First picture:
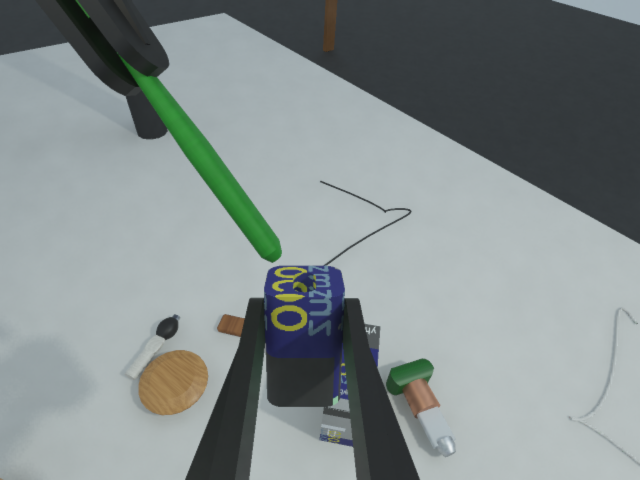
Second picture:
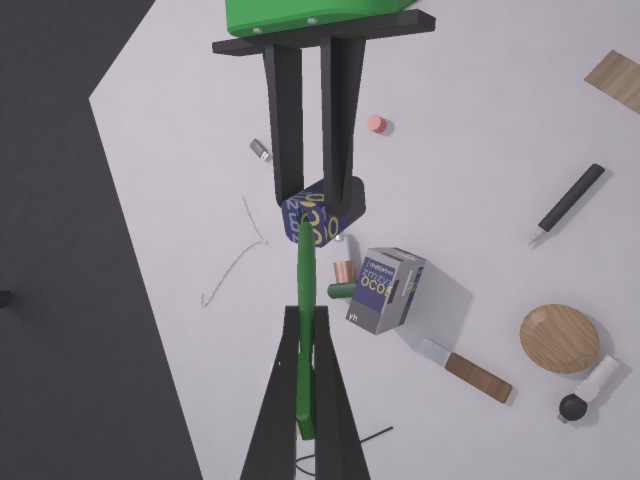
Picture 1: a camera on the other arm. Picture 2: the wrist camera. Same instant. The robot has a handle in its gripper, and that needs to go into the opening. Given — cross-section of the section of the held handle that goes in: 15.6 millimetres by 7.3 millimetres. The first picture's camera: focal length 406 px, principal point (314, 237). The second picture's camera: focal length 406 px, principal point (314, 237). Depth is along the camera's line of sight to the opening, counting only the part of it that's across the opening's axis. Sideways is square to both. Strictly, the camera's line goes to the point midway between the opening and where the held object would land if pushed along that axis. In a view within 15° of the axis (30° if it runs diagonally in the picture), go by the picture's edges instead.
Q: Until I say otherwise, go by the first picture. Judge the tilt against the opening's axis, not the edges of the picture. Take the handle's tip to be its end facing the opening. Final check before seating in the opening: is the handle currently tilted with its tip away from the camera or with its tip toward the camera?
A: It is tilted with its tip 5° toward the camera.
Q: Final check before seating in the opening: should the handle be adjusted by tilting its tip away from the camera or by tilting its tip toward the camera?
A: It should be adjusted by tilting its tip 5° away from the camera.
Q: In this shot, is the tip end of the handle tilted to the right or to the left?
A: It's tilted to the right.
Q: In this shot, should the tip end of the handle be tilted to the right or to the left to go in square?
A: It should be tilted to the left.
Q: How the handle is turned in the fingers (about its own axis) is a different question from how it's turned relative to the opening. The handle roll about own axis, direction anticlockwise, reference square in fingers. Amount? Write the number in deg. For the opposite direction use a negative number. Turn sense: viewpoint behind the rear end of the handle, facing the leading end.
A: 10
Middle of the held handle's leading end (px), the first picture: (276, 257)
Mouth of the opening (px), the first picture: (304, 281)
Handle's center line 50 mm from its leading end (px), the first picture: (192, 141)
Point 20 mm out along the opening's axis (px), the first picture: (305, 232)
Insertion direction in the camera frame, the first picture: [-0.02, 0.94, 0.33]
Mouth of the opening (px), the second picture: (302, 221)
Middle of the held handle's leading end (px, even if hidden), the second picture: (307, 231)
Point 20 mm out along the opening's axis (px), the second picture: (281, 235)
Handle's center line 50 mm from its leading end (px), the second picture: (306, 284)
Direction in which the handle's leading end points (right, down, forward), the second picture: [-0.01, -0.48, 0.87]
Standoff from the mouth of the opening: 10.2 mm
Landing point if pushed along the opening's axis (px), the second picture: (317, 223)
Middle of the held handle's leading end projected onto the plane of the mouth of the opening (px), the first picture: (277, 281)
